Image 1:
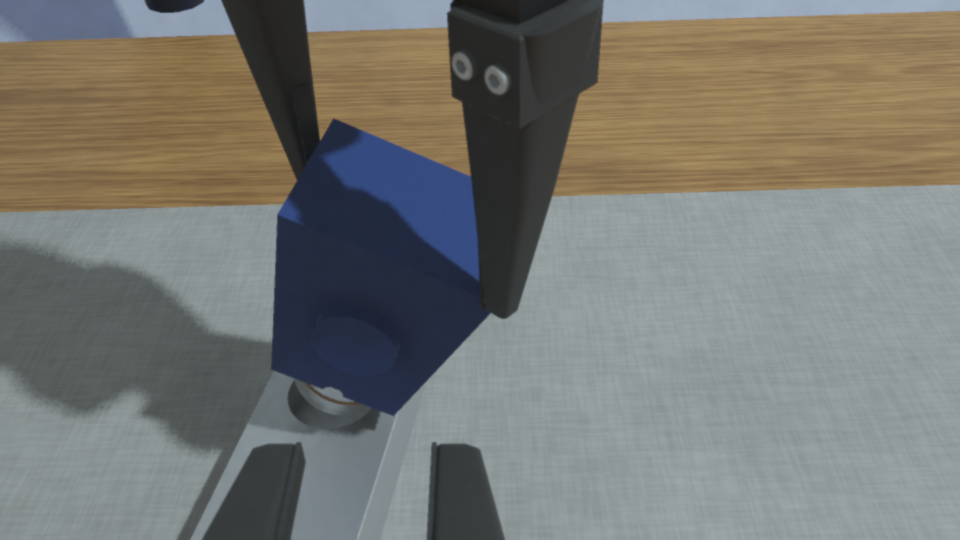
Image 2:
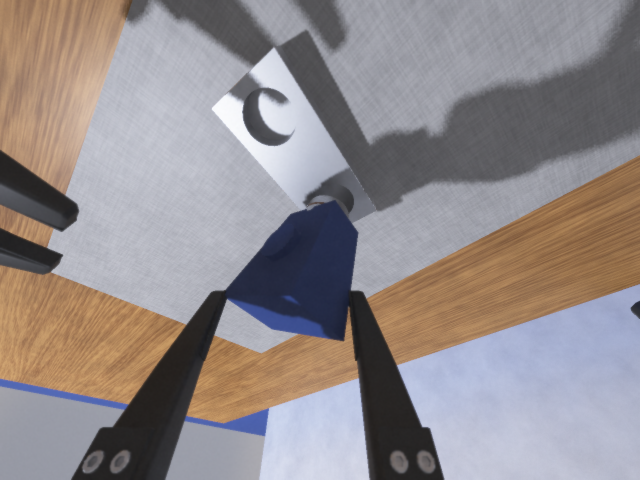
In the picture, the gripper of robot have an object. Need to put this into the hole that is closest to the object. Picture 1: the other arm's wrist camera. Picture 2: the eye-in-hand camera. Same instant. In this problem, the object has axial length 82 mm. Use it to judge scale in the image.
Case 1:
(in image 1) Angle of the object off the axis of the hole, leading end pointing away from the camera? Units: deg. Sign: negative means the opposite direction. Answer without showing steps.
12.8

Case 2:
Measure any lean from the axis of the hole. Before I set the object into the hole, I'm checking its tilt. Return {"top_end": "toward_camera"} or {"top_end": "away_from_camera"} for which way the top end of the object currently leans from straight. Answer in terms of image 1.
{"top_end": "toward_camera"}

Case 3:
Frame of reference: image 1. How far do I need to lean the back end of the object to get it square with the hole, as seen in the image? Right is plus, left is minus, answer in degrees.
-19.7°

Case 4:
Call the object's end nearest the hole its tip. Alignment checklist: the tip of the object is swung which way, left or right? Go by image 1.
left

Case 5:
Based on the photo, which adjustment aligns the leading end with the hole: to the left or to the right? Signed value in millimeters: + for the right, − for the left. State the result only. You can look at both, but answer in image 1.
-2.6

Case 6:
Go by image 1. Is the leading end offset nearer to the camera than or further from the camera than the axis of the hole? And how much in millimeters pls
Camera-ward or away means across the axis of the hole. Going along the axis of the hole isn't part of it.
Nearer, 2.3 mm

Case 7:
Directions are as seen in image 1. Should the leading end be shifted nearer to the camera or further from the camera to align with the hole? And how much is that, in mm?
Further, 2.3 mm

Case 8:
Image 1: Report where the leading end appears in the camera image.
(338, 377)

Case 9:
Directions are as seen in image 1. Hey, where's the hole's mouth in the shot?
(334, 391)

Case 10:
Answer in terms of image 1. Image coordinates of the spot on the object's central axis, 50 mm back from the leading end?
(378, 282)

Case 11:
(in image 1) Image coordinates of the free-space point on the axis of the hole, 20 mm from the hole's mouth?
(324, 351)

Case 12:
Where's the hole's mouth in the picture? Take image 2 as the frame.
(332, 203)

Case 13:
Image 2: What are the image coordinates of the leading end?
(329, 211)

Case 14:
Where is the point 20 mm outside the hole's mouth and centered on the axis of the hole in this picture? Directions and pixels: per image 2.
(334, 218)

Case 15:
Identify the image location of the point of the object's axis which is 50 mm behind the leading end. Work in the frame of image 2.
(302, 267)

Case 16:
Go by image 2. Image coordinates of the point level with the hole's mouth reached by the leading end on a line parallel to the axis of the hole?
(328, 204)

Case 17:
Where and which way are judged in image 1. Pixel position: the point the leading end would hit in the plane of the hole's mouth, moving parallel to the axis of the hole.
(342, 394)

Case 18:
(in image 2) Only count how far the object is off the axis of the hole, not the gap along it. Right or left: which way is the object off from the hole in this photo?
It's off to the left.

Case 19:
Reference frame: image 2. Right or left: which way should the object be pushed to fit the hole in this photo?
It should be pushed to the right.

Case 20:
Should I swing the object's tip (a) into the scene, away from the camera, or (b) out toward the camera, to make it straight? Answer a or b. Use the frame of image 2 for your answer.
a

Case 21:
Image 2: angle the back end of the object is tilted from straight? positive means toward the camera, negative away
-10.3°

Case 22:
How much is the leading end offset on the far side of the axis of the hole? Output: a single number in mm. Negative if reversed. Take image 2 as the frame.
0.9

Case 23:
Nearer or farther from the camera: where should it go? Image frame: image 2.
nearer
